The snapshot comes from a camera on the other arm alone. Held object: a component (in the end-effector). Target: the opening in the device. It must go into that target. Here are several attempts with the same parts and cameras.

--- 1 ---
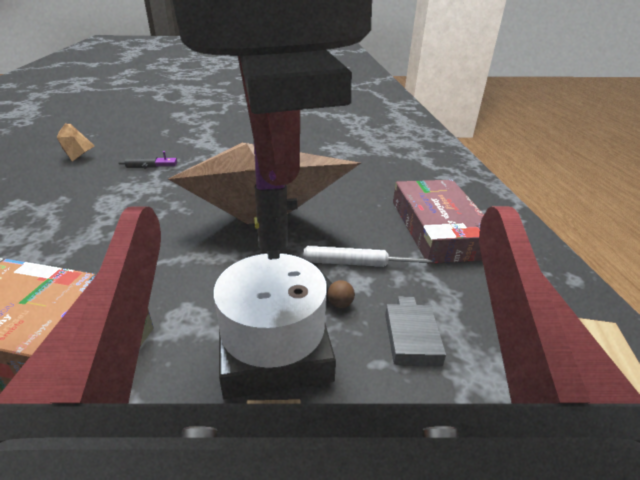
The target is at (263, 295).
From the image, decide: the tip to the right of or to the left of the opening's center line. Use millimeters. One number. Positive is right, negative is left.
5.0
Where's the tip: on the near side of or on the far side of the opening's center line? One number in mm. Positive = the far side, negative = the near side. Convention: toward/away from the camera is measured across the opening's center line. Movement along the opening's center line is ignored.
2.4
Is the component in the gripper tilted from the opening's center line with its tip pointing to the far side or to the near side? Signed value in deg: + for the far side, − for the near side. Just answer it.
0.7
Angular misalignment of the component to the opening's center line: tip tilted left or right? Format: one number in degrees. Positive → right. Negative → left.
-0.2
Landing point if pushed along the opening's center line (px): (275, 290)
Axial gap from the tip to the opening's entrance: 17.8 mm

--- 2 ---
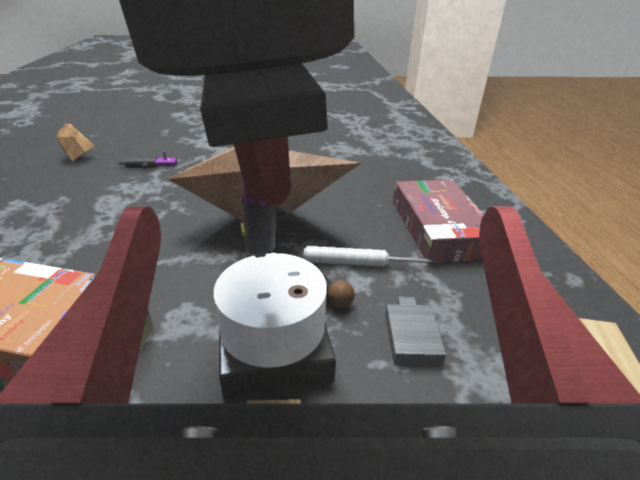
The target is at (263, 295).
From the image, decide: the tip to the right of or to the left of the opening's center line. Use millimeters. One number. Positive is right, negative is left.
-0.3
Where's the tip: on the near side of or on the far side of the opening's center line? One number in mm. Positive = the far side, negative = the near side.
2.7
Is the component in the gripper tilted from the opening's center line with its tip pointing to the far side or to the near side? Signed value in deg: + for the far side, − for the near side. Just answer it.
18.0
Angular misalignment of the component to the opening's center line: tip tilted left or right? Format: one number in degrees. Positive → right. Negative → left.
-1.7
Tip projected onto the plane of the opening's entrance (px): (262, 291)
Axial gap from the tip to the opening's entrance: 19.4 mm

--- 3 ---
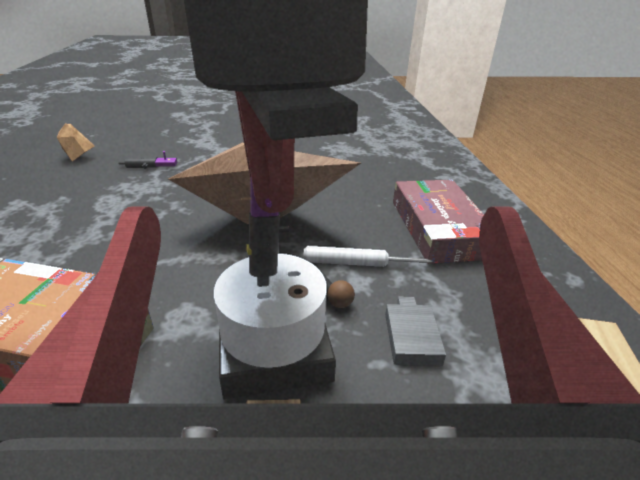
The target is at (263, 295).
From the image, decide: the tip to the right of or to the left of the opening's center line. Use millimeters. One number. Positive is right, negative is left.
0.0
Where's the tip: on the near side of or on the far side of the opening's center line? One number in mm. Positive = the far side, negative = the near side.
0.0
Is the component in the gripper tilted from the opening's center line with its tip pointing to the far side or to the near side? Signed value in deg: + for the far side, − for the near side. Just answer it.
-5.4
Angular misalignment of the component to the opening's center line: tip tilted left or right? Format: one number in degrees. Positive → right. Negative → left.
-4.1
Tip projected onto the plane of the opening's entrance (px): (263, 295)
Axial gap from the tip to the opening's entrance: 5.9 mm

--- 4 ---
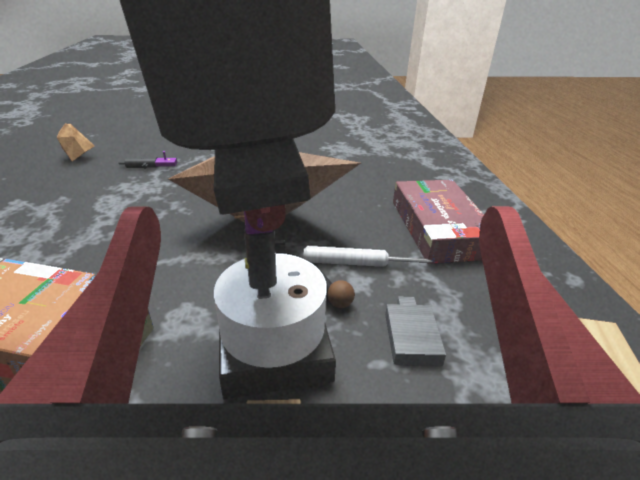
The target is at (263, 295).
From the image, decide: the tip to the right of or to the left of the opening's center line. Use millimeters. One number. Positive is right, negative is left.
0.0
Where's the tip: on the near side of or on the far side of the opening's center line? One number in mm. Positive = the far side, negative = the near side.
0.0
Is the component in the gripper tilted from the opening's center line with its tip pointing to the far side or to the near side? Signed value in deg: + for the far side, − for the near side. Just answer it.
0.0
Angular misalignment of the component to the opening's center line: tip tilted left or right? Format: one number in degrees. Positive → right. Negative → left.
0.0
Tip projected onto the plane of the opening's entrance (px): (263, 295)
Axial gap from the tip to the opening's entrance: 0.6 mm

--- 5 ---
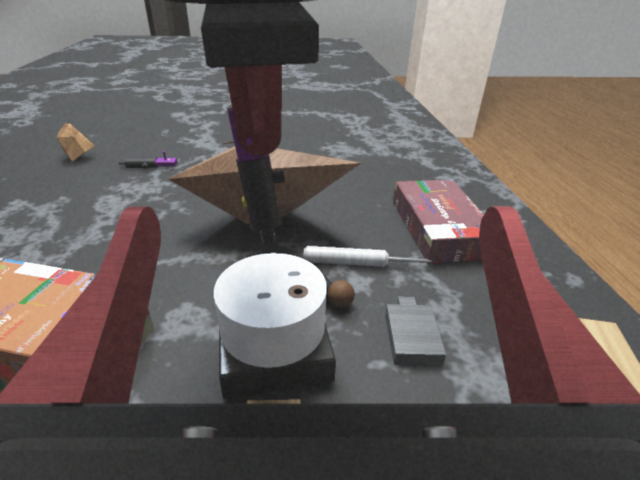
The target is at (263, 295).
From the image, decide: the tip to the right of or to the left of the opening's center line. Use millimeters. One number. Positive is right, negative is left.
3.4
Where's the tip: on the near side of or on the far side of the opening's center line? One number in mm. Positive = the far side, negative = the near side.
-1.9
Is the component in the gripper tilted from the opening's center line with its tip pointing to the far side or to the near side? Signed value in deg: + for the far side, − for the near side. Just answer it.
-6.2
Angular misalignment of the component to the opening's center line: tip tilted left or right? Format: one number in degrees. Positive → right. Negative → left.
7.0
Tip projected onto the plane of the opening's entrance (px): (272, 297)
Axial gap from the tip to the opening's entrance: 29.4 mm

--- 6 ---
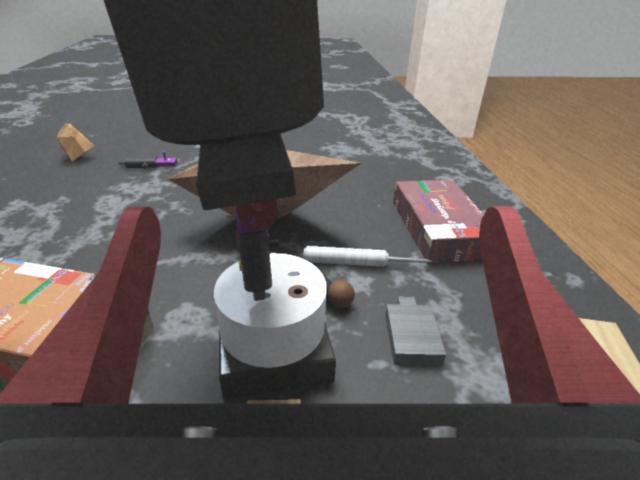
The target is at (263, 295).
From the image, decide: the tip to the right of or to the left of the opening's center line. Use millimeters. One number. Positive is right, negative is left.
-1.7
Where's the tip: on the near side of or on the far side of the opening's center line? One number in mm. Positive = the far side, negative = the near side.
-3.9
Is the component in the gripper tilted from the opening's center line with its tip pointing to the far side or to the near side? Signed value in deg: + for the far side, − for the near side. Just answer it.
-4.8
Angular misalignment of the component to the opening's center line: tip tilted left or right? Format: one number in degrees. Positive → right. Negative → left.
1.6
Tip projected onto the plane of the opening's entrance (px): (260, 302)
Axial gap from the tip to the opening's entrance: 2.0 mm

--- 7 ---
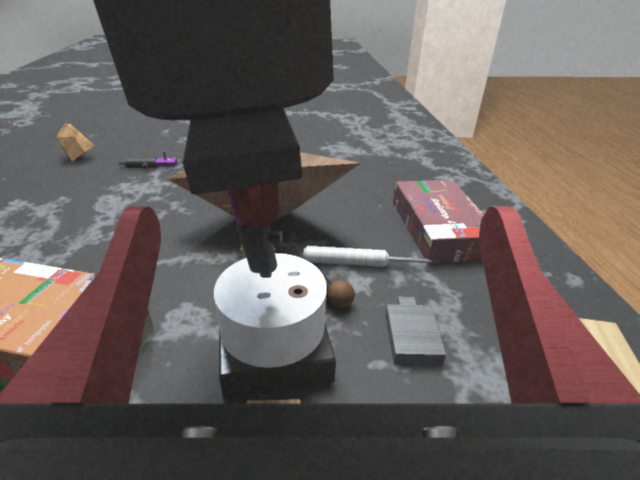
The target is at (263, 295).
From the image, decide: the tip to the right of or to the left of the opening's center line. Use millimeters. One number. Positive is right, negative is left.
1.5
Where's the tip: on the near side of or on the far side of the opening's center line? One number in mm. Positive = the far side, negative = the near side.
0.1
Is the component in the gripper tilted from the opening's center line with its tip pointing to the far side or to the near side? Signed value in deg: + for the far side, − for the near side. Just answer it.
13.2
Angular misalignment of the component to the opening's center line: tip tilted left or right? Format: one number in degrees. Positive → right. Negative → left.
7.1
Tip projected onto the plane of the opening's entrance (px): (267, 295)
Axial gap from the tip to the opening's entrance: 10.7 mm

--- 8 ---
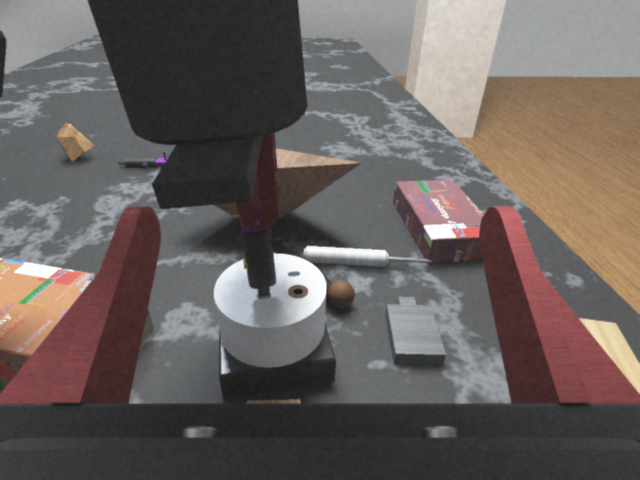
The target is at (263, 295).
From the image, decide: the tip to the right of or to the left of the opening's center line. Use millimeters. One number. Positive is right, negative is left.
0.2
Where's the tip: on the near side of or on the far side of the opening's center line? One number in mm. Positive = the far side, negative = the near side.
-0.1
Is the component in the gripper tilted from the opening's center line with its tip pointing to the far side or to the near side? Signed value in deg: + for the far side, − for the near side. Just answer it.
-2.0
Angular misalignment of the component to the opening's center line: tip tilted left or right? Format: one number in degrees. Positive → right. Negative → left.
2.8
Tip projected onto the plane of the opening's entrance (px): (264, 295)
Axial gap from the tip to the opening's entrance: 0.6 mm
